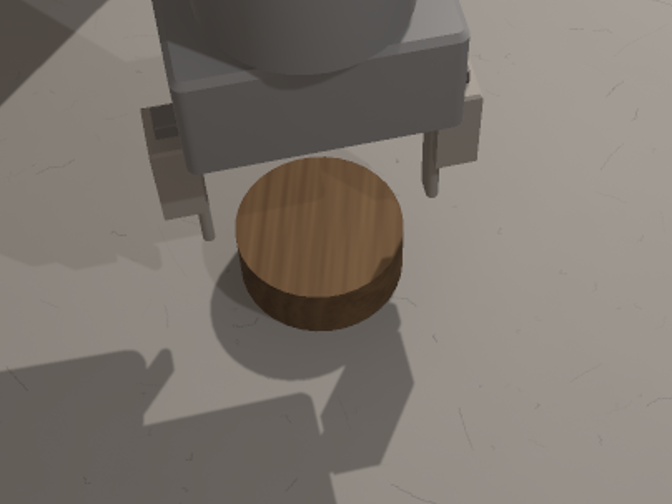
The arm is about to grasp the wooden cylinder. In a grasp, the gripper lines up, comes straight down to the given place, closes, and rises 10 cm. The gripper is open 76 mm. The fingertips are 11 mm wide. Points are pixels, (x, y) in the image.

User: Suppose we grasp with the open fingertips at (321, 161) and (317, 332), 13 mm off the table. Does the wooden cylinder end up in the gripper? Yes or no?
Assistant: Yes
